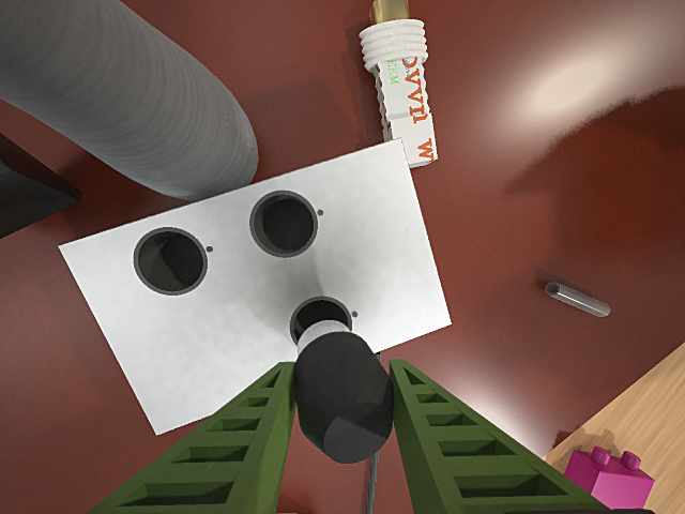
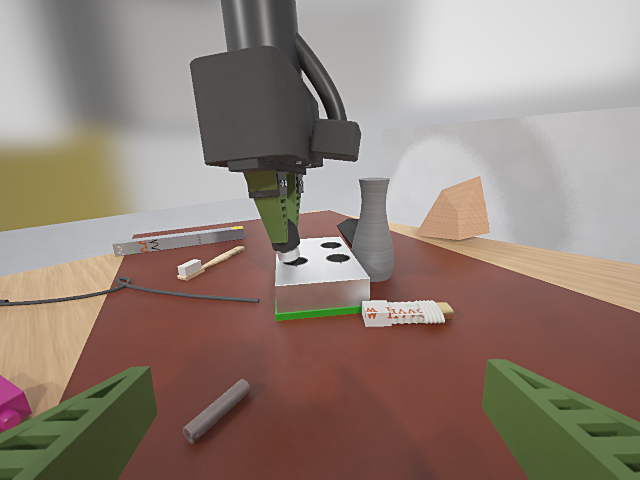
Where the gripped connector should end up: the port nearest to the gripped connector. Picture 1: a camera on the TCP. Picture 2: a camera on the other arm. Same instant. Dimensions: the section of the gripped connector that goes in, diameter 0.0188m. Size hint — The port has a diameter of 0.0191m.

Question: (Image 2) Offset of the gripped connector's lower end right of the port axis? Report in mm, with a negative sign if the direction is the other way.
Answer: -4.6

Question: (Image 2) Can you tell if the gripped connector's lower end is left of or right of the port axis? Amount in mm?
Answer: 4.6 mm left

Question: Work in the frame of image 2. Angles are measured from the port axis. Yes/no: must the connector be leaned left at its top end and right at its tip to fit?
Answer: no

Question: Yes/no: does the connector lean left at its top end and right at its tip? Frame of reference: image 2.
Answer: yes
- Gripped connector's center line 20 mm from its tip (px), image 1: (340, 383)
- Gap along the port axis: 1.8 mm
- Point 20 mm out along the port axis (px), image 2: (294, 238)

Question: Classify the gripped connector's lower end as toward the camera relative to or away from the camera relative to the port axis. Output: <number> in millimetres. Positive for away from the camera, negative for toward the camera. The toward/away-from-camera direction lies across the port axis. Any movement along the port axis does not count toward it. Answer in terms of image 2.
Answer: 0.6

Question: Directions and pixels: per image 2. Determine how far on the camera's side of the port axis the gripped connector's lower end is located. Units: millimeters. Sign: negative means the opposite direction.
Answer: -0.6
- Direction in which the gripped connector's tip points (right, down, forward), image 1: [-0.29, -0.23, 0.93]
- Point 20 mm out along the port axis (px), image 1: (323, 357)
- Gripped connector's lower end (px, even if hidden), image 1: (323, 341)
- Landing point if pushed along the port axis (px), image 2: (290, 261)
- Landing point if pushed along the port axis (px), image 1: (323, 338)
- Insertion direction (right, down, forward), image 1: [-0.11, -0.12, 0.99]
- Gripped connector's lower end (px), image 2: (290, 259)

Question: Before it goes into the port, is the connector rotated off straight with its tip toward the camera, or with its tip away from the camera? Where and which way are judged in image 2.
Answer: It's rotated with its tip away from the camera.
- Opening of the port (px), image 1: (321, 326)
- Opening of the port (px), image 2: (295, 261)
